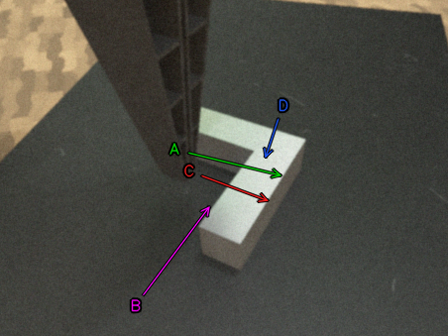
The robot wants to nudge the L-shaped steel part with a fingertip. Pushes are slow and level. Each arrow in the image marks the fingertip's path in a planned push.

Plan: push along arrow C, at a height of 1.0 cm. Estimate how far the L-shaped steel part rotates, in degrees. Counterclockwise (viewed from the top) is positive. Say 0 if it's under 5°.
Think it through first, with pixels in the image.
The push goes from [201, 175] to [267, 200].
In the image, it goes mostly right.
The center of mass is at [240, 169].
The push's line passes below the center of mass.
Pushing right, below the center of mass, turns it counterclockwise.
Answer: 13
